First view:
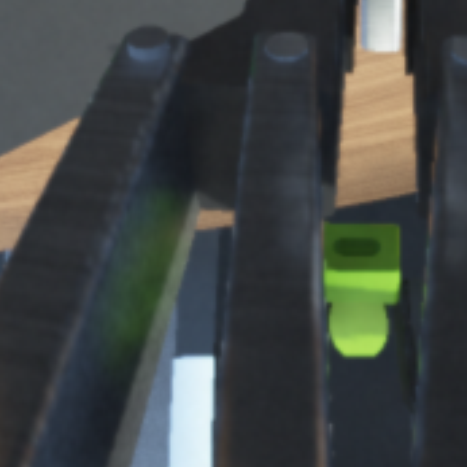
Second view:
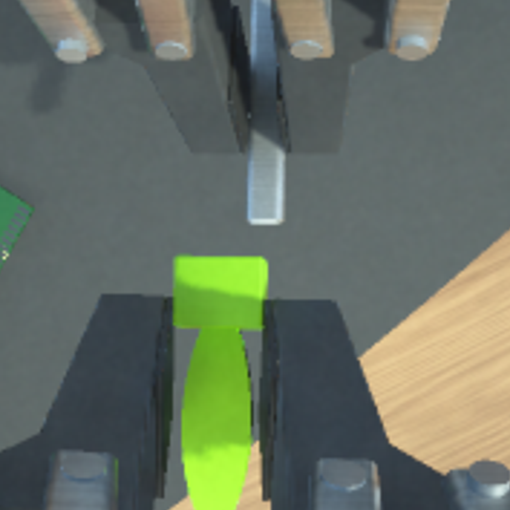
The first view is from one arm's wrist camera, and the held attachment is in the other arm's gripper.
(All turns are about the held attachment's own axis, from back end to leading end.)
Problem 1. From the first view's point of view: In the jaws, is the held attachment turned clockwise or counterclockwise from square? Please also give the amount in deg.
clockwise, 7.5 deg

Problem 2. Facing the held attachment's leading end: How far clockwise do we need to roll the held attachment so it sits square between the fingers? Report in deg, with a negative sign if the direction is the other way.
-7.5
